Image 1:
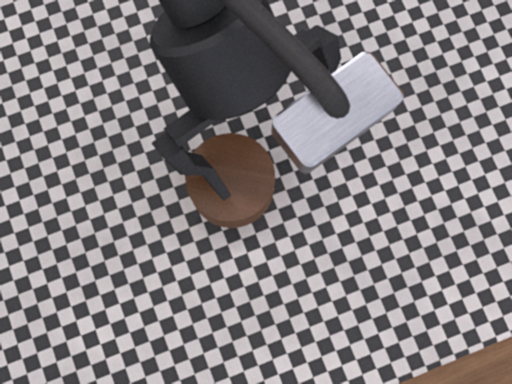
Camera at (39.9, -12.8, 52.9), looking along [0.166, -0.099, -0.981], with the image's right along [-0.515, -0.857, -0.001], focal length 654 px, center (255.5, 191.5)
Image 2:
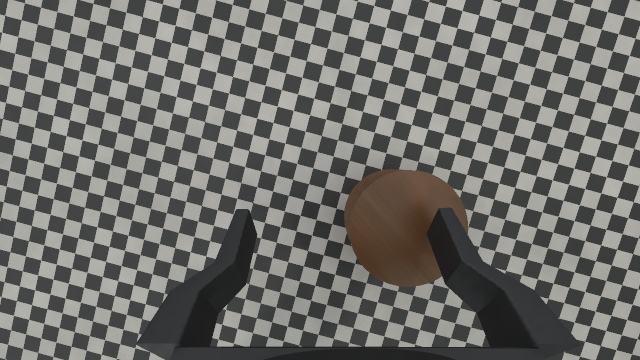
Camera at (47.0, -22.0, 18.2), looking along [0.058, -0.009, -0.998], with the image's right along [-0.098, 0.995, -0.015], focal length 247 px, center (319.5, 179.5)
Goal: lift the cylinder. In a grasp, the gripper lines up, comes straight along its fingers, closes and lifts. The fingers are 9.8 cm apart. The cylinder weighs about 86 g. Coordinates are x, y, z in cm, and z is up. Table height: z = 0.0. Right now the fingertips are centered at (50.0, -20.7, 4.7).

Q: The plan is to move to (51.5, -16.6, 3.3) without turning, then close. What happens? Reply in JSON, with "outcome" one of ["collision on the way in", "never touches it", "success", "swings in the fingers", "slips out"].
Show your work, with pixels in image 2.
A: Open fingertips: (324, 247) and (486, 246)
Their height above the table: 3.3 cm
Way in: clear.
The fingers overlap it by 1.6 cm from their tips.
Width at the pads: 6.7 cm
Once gripped, the pads press on it about 25° from head-on.
Weight: about 86 g
Center of mass: (398, 221)
The pads can hold that.
Answer: {"outcome": "success"}
